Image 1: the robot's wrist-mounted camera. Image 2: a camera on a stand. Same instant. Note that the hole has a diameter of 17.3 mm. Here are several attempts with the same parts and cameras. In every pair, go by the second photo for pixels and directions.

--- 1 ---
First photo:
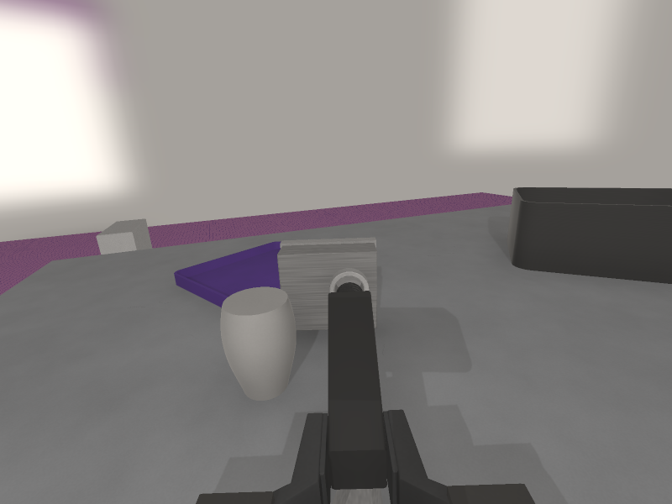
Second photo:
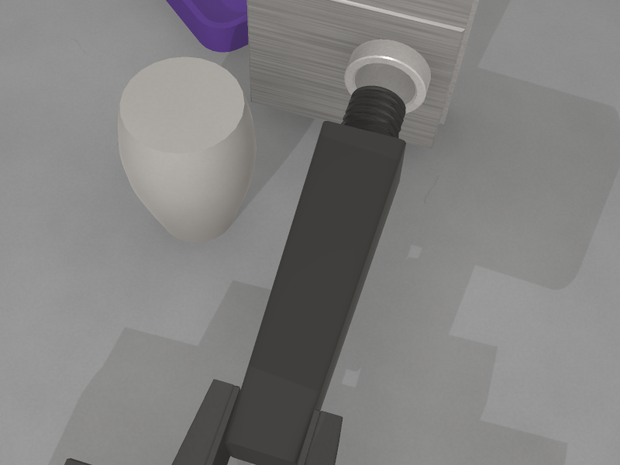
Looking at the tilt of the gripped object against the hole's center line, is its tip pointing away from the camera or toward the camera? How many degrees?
Toward, 4°
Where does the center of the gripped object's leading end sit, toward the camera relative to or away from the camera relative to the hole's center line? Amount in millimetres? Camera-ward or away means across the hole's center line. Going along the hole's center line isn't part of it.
Toward, 0.6 mm
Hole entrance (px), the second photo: (384, 87)
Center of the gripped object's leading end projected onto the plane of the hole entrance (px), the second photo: (384, 85)

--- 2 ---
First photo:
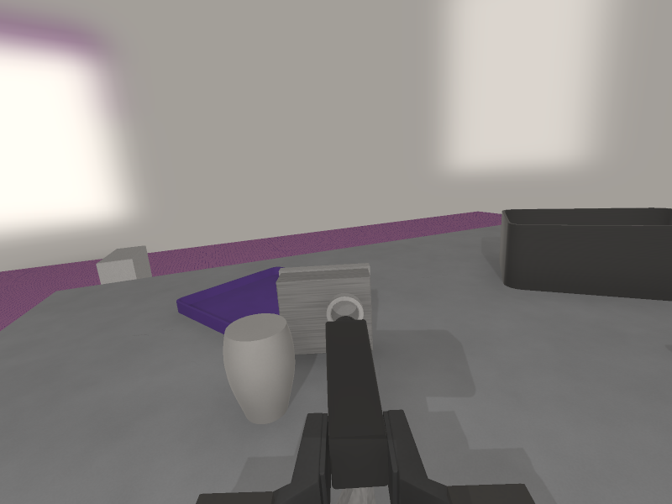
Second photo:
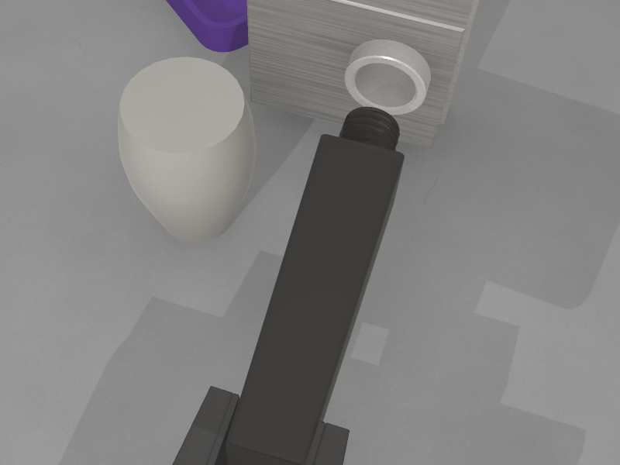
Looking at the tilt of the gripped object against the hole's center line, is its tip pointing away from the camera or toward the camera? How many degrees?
Away, 6°
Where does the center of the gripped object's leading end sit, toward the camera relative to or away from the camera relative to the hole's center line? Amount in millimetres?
Away, 3.3 mm
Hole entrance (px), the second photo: (384, 87)
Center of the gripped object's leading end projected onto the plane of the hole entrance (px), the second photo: (382, 95)

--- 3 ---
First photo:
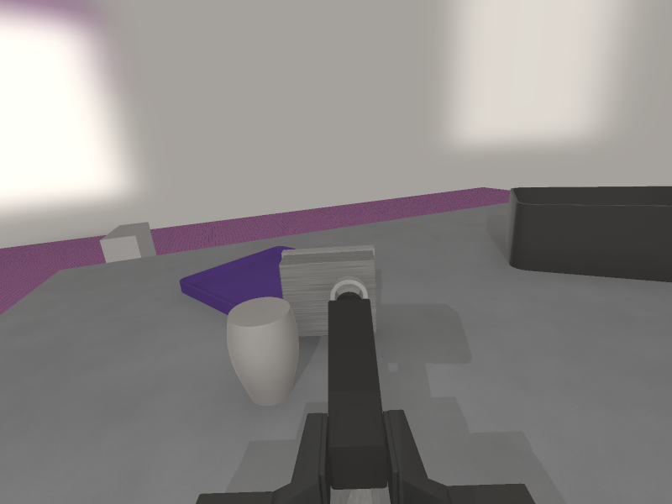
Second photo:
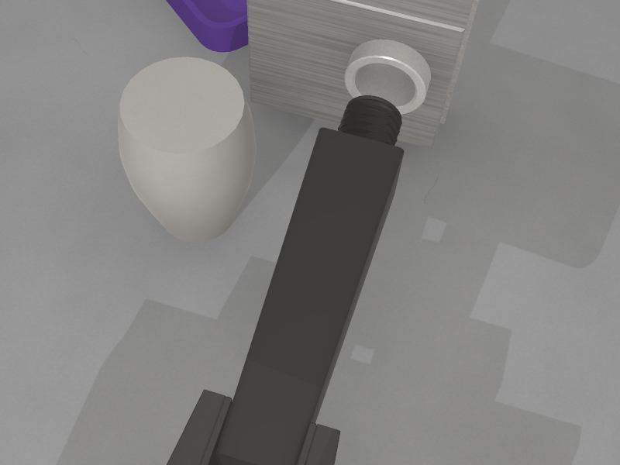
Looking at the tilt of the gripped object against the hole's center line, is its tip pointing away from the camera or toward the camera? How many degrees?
0°
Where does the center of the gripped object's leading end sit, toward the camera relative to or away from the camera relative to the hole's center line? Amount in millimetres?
Toward, 2.1 mm
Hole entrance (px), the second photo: (384, 87)
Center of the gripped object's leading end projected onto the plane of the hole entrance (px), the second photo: (384, 82)

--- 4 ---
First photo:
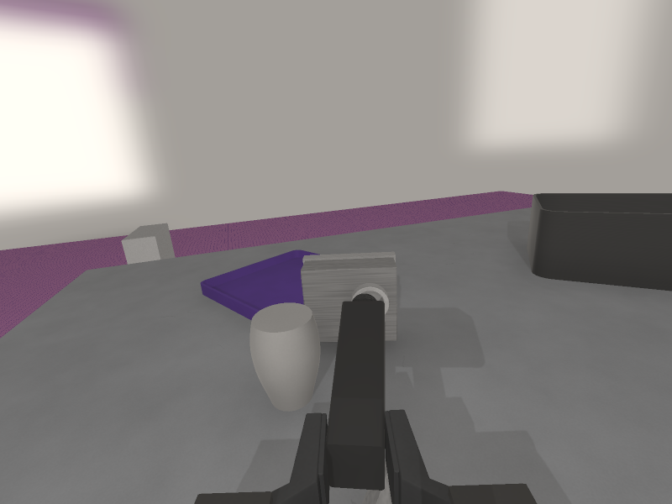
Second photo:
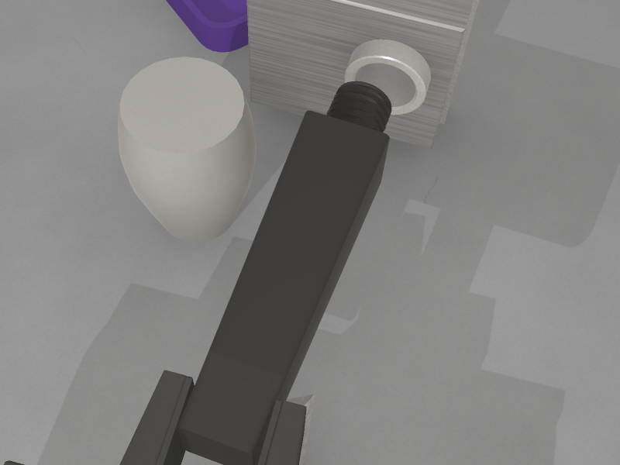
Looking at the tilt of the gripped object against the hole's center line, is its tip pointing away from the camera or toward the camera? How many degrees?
0°
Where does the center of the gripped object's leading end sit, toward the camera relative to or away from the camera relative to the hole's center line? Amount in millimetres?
Toward, 4.8 mm
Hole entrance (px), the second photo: (384, 87)
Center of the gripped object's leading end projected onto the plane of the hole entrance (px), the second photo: (374, 71)

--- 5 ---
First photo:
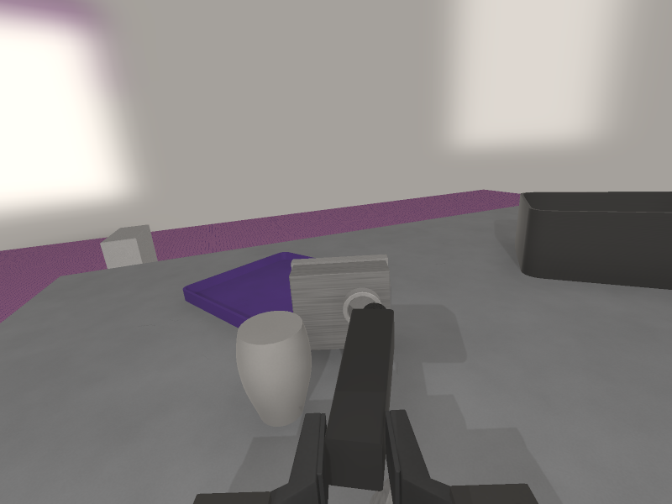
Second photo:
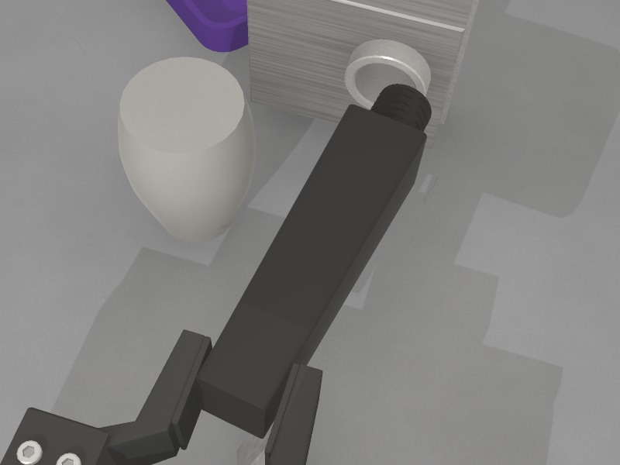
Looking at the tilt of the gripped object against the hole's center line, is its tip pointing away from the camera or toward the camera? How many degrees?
Away, 4°
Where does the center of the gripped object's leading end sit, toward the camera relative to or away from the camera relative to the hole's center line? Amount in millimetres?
Away, 1.0 mm
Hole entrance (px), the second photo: (384, 87)
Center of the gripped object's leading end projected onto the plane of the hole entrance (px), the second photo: (408, 97)
